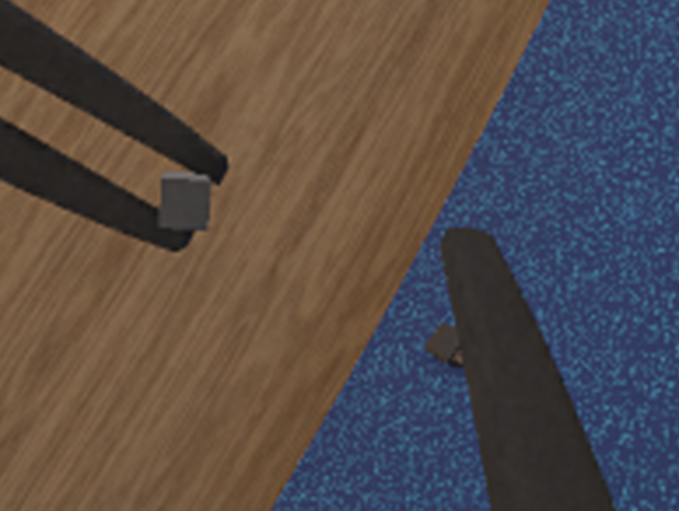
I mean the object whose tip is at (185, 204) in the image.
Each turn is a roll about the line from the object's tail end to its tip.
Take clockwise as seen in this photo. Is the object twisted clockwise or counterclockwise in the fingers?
counterclockwise

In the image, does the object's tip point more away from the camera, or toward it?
toward

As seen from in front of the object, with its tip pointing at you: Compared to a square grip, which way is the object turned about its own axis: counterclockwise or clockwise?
counterclockwise

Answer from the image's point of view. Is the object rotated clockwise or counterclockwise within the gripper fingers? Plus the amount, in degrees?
counterclockwise, 23°

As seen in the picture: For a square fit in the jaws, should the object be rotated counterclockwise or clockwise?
clockwise
